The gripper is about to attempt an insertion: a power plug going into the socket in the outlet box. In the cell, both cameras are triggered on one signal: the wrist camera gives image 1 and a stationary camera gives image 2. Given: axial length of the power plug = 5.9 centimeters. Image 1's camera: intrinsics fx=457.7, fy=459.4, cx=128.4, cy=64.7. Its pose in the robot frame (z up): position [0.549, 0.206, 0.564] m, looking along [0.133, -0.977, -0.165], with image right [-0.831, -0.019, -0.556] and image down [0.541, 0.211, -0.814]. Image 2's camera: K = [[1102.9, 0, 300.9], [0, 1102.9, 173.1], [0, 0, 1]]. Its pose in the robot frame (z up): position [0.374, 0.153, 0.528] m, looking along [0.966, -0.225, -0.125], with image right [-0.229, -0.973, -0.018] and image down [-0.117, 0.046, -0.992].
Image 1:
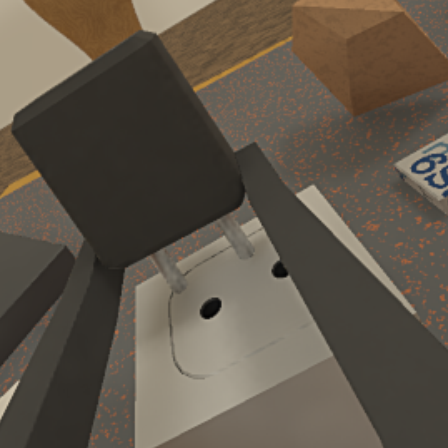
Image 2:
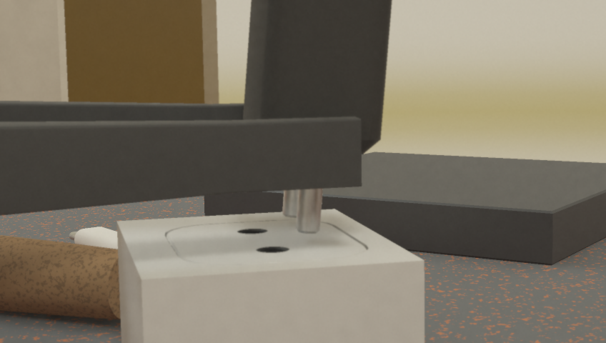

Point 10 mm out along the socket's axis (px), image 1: [223, 255]

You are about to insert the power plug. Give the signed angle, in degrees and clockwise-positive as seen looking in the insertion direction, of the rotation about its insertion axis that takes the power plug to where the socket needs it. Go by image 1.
-5°

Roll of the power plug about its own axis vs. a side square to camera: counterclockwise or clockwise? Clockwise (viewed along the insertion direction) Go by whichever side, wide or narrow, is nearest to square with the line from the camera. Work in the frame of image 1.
Clockwise

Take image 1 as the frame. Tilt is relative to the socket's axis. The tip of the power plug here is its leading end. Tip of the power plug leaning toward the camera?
Yes
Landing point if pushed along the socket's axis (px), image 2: [300, 231]
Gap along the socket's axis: 1.5 mm

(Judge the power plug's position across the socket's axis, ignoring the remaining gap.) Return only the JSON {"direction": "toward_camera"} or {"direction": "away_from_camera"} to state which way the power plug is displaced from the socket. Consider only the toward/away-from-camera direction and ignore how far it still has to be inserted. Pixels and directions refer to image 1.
{"direction": "away_from_camera"}
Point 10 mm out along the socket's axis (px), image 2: [260, 185]
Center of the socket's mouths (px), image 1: [246, 288]
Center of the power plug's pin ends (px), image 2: [300, 224]
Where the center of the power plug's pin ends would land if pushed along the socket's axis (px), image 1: [217, 276]
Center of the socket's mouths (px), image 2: [262, 240]
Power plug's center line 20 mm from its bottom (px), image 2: [308, 118]
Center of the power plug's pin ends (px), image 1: [214, 271]

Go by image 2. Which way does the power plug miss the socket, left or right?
right

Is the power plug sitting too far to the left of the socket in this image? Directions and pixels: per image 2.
No
